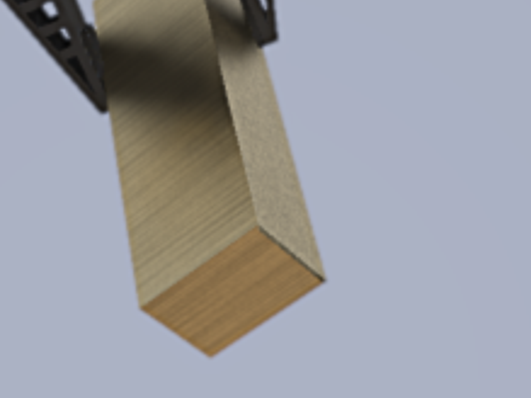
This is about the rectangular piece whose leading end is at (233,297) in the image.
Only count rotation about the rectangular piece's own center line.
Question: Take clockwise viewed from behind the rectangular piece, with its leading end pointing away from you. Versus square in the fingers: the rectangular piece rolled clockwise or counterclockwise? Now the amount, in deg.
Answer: clockwise, 19 degrees
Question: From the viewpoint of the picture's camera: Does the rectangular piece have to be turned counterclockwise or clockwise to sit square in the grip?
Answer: clockwise
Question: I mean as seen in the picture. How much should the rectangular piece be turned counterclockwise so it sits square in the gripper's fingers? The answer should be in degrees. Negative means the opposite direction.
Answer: -19
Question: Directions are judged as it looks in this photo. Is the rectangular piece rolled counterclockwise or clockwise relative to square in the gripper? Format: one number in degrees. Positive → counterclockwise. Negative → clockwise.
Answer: 19
